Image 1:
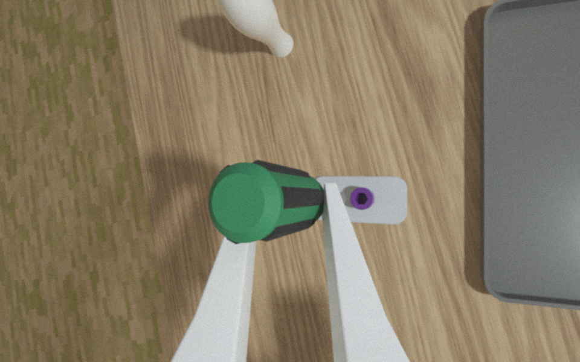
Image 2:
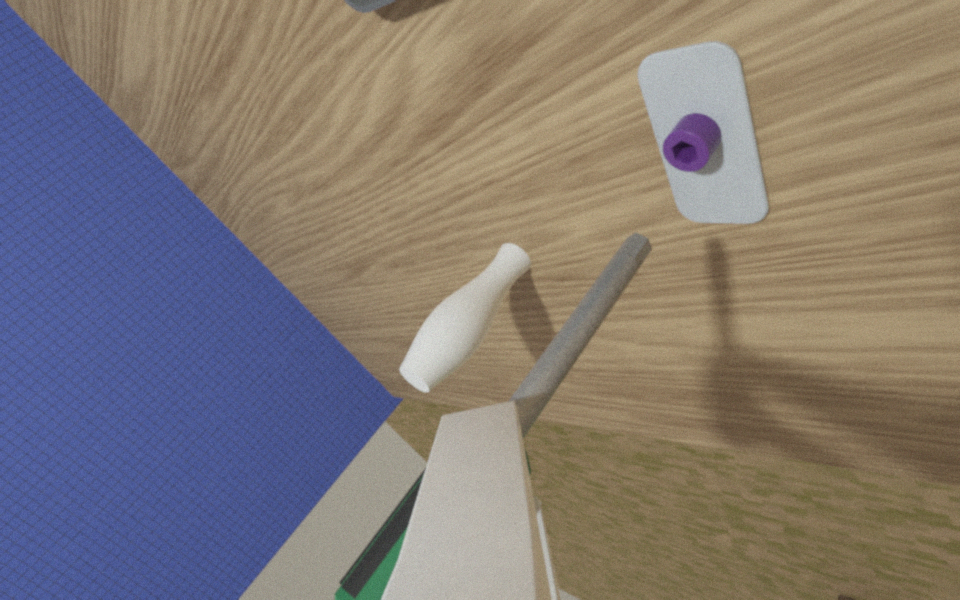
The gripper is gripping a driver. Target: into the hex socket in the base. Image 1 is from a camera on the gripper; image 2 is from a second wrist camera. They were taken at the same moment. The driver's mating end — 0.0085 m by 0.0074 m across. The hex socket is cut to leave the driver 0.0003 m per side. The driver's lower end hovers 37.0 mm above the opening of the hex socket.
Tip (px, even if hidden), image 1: (340, 198)
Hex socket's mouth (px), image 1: (361, 198)
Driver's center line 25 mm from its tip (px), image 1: (330, 199)
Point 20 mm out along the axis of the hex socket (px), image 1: (356, 199)
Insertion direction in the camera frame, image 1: [0.33, 0.03, 0.94]
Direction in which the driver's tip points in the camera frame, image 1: [0.33, 0.04, 0.94]
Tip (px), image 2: (640, 242)
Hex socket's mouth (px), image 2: (684, 152)
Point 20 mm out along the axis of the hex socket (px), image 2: (658, 189)
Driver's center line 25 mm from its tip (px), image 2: (601, 297)
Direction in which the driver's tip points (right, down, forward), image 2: [0.57, -0.69, 0.44]
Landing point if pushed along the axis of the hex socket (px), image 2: (688, 171)
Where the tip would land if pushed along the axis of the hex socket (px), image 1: (350, 197)

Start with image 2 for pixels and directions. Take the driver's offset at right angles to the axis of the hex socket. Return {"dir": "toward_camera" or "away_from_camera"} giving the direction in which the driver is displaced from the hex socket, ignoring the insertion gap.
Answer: {"dir": "away_from_camera"}

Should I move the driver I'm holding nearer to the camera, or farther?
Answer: I should move it nearer.

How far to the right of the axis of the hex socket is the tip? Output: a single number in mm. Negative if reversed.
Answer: 4.7

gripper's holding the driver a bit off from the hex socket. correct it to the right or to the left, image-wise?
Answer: to the left

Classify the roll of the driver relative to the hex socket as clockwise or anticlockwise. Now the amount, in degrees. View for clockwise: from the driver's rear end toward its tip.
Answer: 1° anticlockwise
